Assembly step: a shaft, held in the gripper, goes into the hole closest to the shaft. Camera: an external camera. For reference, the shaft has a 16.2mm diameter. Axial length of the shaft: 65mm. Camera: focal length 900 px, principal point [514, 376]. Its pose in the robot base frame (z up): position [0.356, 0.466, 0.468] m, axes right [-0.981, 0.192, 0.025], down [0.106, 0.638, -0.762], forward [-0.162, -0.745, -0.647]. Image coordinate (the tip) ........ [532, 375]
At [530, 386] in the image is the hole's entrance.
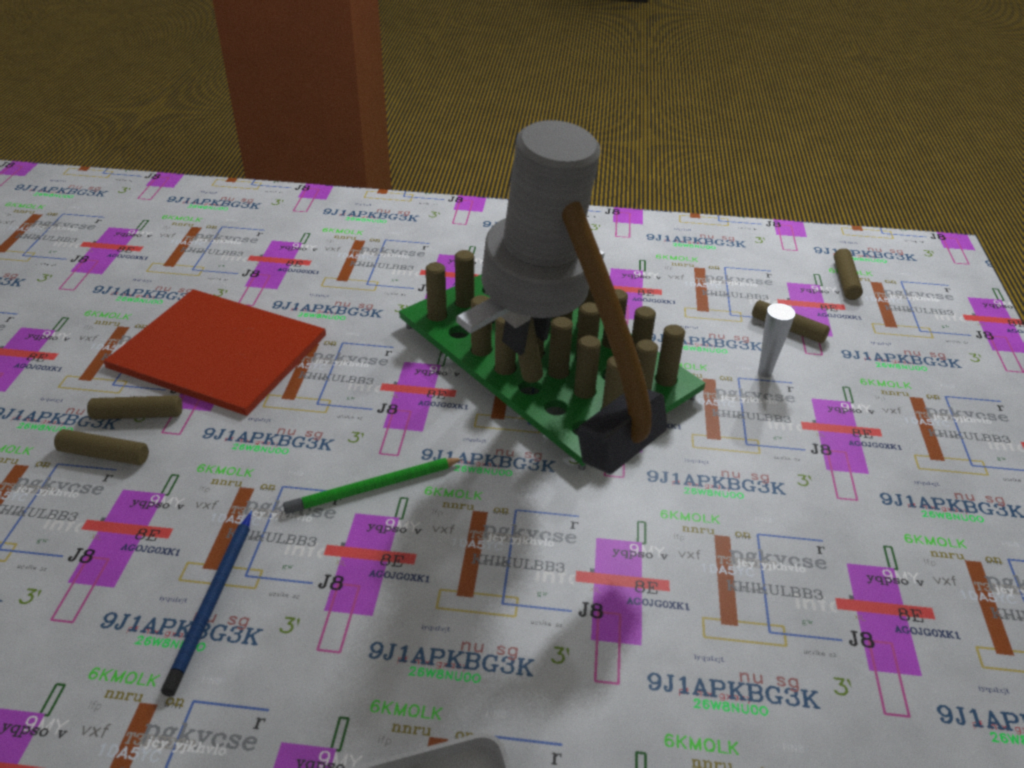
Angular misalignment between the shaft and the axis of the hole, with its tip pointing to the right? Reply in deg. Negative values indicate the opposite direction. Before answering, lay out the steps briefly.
Tip at [532, 375]
30 mm back along its center line: [527, 349]
If it were straight, that would be at [534, 344]
The difference has a component of 6.6 px to the left
At about 1.36 px/mm, that's 6.6 / 1.36 = 4.9 mm
Its tail end leans asin(4.9 / 30) = 9° that way, so its tip points to the right
Answer: 9
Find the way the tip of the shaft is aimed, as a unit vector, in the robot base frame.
[-0.20, -0.13, -0.97]
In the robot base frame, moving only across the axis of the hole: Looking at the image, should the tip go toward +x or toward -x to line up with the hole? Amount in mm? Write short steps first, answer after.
Move to the right ≈ -1.8 mm, along [-0.97, 0.24, 0.00]
Move further from the camera ≈ -3.0 mm, along [-0.24, -0.97, 0.00]
x: -1.8 × -0.97 + -3.0 × -0.24 = 2.5 mm
Answer: +x, 2.5 mm
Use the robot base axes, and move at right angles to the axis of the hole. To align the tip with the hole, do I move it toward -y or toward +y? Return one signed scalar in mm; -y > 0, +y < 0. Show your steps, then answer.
Move to the right ≈ -1.8 mm, along [-0.97, 0.24, 0.00]
Move further from the camera ≈ -3.0 mm, along [-0.24, -0.97, 0.00]
y: -1.8 × 0.24 + -3.0 × -0.97 = 2.5 mm
Answer: -2.5
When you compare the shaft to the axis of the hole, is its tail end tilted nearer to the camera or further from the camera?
Nearer
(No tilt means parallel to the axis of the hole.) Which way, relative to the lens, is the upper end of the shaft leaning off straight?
Toward the lens
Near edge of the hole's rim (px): [529, 394]
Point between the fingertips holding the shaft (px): [524, 341]
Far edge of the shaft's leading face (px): [533, 369]
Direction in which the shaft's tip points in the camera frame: [0.15, 0.63, 0.76]
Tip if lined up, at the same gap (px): [530, 378]
